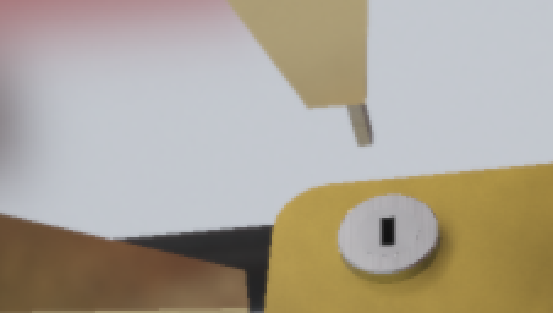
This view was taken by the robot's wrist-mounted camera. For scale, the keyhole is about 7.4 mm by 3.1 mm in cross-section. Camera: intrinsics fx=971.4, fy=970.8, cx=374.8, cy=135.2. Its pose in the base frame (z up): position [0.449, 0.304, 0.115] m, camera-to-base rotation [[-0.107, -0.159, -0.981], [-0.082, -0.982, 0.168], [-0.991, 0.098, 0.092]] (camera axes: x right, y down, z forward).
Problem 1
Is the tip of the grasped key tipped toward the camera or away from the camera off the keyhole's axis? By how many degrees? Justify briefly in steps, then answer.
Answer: If it were straight, the grasped key would be seen about 47° from end-on
It's seen about 33° from end-on
Its rear end leans 47 - 33 = 14° toward the camera, so its tip points away from the camera
Answer: Away, 14 degrees

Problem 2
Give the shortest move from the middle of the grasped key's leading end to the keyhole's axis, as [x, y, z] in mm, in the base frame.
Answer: [-1.6, 2.1, -0.2]

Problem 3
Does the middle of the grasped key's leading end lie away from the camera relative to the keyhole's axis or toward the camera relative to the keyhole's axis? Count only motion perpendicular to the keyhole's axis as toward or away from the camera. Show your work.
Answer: Tip at (366, 139), keyhole at (387, 231)
Gap along the axis ≈ 28.4 mm
Pushed straight in, it lands at (387, 241)
Its miss has a component of 10.1 px toward the camera
Scale that way ≈ 3.84 px/mm
Offset = 10.1 / 3.84 = 2.6 mm
Answer: Toward

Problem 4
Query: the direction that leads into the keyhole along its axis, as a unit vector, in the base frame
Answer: [-0.80, -0.60, 0.00]
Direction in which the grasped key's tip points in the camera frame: [0.13, 0.52, 0.84]
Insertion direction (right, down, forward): [0.13, 0.72, 0.69]
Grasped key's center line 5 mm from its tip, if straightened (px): (362, 118)
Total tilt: 14 degrees
